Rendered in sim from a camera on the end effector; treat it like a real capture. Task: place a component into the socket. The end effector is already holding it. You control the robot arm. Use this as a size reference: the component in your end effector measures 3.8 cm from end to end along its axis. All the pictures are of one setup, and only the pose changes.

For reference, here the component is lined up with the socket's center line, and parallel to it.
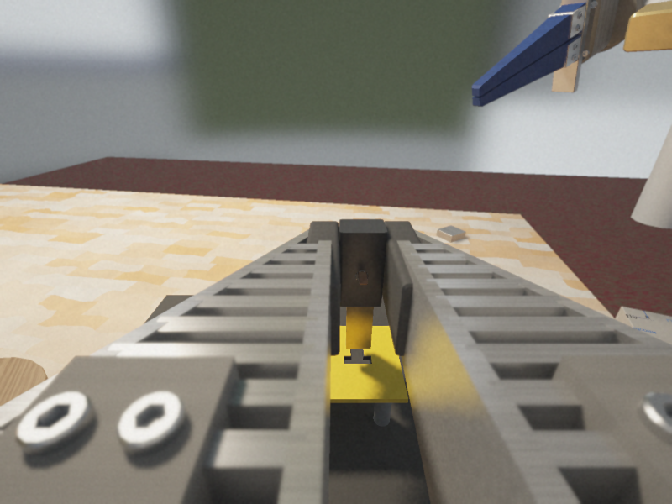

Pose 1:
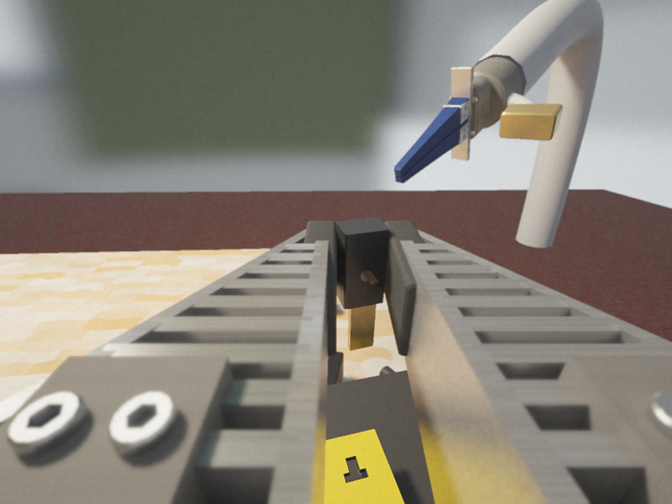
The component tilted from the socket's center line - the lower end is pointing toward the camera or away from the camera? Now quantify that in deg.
away, 4°
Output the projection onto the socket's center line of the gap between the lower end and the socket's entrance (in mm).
54.6 mm

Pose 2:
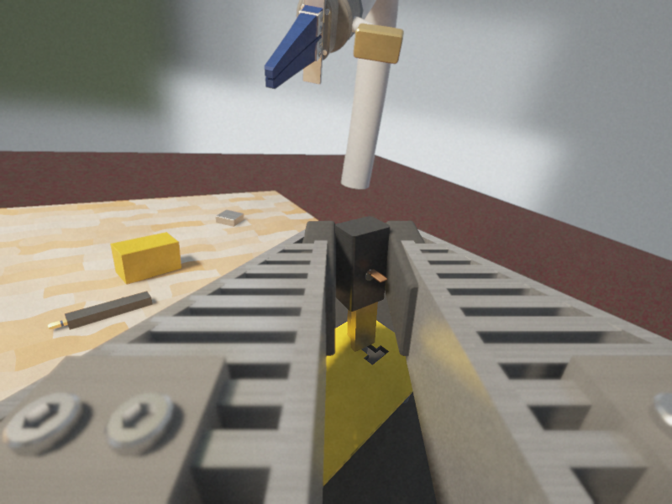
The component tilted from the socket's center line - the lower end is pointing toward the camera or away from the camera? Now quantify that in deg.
away, 3°
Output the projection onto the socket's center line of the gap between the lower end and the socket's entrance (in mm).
0.6 mm

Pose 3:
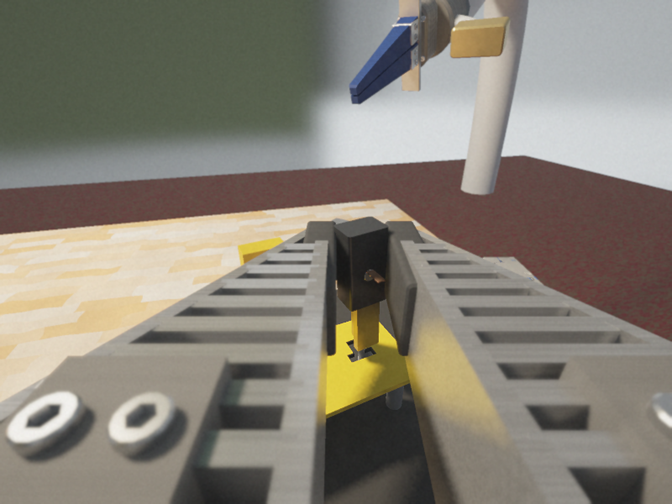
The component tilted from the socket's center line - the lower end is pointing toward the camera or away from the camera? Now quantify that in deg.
away, 1°
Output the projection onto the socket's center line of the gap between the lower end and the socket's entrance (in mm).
3.4 mm

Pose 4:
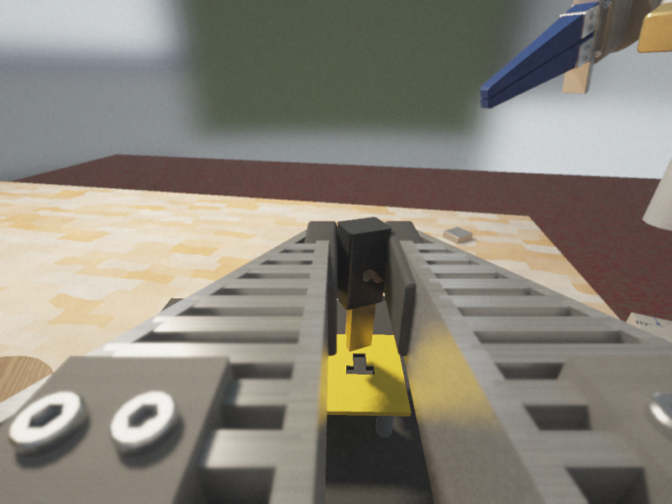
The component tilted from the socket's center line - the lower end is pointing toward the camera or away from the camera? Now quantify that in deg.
toward, 1°
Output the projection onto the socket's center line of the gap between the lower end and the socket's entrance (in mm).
7.4 mm

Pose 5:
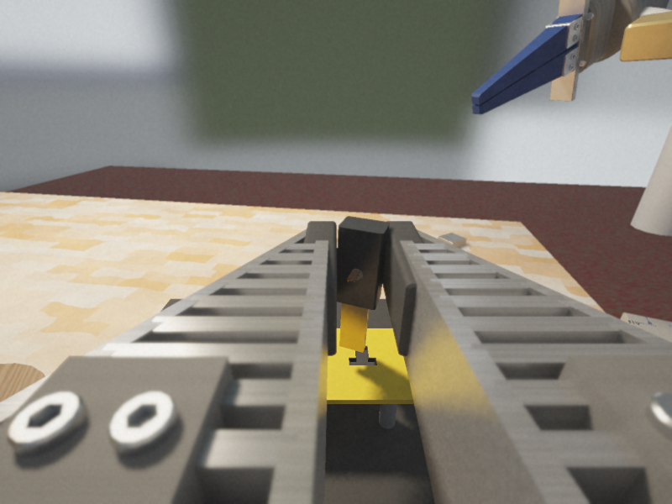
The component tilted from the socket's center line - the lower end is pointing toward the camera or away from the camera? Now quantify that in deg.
0°
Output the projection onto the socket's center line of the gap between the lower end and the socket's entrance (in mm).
6.2 mm

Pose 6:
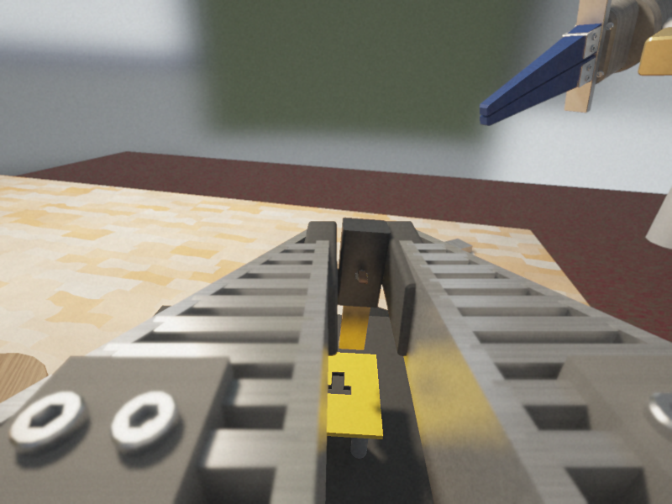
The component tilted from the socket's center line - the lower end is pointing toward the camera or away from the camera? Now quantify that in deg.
toward, 1°
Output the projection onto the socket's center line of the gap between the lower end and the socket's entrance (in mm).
14.1 mm

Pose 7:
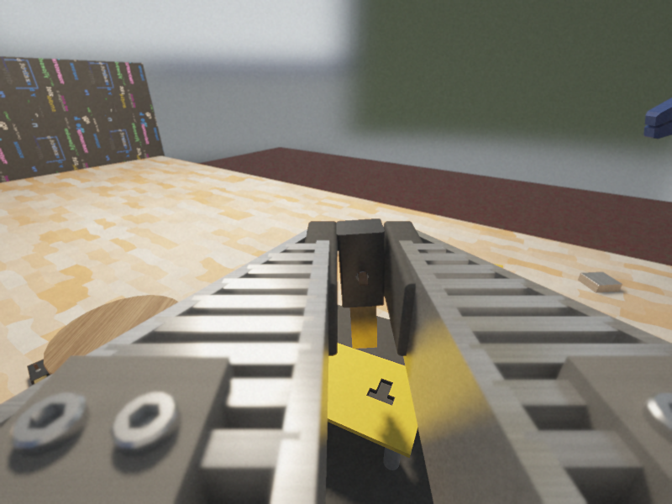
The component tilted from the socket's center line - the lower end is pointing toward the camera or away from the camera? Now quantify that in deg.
away, 2°
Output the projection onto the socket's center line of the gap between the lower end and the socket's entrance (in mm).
17.7 mm
